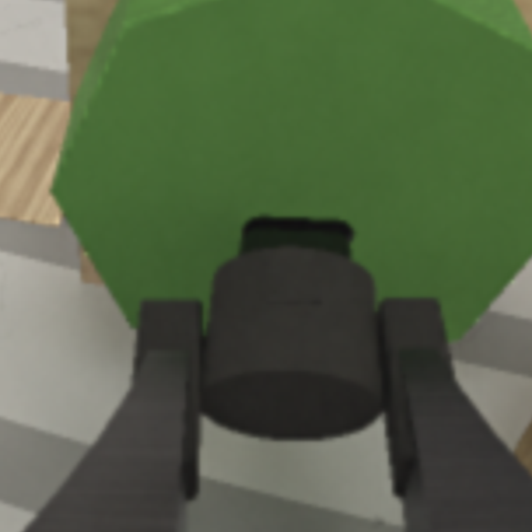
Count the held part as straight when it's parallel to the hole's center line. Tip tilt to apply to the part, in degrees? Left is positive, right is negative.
+4°

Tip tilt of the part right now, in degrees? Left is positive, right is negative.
-4°

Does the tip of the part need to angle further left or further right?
Further left

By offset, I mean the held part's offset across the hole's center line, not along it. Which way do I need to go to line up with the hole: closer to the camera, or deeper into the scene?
Deeper into the scene.

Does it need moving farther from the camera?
Yes.

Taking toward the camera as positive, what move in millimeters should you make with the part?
-5 mm
